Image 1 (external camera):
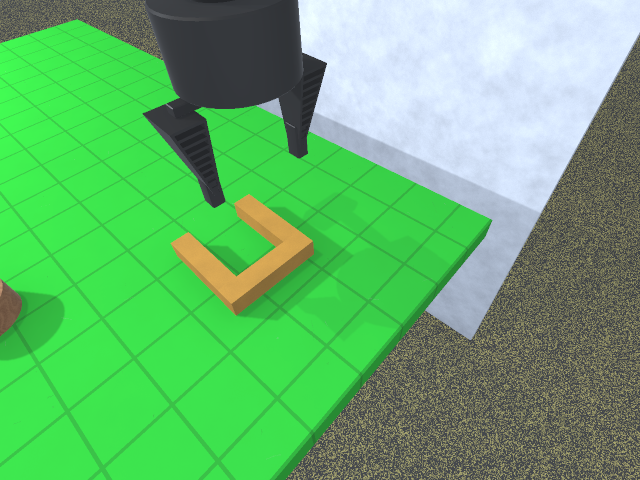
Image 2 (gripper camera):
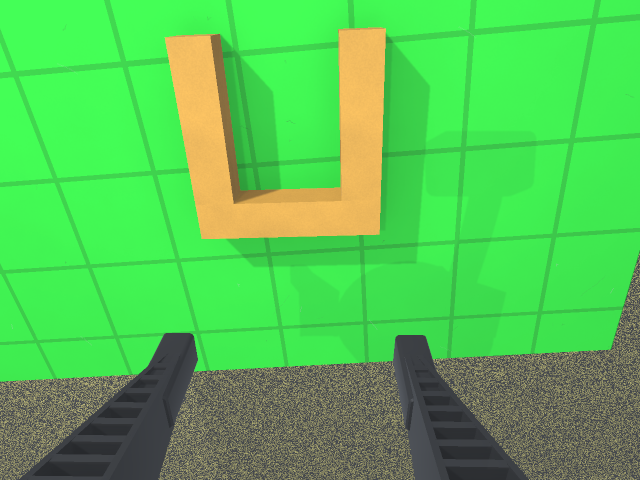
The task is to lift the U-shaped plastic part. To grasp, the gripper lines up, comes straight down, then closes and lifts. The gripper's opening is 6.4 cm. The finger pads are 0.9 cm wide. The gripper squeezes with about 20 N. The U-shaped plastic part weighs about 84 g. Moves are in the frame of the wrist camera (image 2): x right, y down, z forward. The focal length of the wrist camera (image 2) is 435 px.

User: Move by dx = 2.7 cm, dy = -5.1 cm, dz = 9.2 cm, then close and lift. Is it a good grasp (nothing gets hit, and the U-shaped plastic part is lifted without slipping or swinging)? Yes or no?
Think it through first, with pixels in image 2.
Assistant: Open fingertips: (295, 210) and (414, 210)
Their height above the table: 0.9 cm
Way in: a finger hits the U-shaped plastic part at (292, 227).
Answer: No

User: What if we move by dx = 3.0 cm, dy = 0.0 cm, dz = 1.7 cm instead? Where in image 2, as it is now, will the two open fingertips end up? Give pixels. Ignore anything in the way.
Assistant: (293, 335) and (469, 336)

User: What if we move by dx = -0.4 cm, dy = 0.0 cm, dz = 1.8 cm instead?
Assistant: (199, 334) and (374, 336)
